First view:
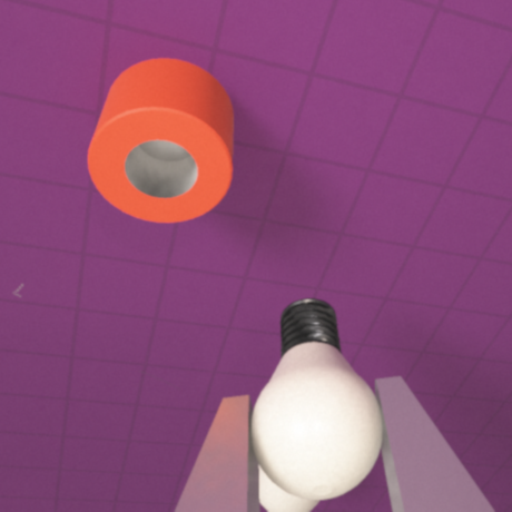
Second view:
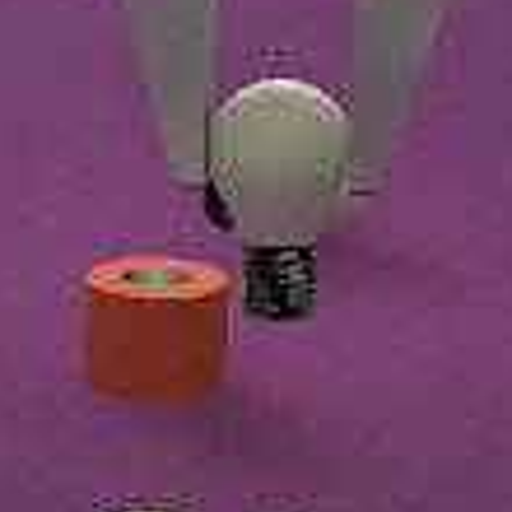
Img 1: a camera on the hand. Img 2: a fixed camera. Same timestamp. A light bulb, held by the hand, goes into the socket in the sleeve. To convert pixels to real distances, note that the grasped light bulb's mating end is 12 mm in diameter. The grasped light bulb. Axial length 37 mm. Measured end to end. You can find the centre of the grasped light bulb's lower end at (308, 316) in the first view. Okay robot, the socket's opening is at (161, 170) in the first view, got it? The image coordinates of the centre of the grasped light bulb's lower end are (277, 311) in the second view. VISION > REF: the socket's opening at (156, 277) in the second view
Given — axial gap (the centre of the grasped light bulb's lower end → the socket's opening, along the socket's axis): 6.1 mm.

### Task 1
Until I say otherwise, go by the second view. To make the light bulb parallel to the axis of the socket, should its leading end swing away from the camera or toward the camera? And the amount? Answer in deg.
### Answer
away, 1 deg
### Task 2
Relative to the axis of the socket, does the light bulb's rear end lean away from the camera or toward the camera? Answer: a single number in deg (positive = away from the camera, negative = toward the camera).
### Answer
1
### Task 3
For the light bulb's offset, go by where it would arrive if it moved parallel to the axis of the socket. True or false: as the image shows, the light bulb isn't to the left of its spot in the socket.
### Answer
True
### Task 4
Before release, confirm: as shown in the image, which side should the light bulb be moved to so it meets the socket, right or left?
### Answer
Left
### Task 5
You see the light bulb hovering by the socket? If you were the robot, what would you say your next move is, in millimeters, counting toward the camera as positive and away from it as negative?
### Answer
-37.6 mm
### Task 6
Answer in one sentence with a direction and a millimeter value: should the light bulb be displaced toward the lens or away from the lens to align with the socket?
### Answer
It should be displaced 37.6 mm away from the lens.
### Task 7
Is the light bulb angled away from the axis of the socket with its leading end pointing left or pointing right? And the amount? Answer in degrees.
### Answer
right, 1 deg
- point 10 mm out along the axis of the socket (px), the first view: (155, 205)
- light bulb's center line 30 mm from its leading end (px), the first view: (318, 448)
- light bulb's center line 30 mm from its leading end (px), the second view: (280, 127)
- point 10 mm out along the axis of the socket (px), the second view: (158, 221)
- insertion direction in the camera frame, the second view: [0.02, 0.96, 0.27]
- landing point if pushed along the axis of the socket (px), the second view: (276, 347)
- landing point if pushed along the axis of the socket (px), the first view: (305, 295)
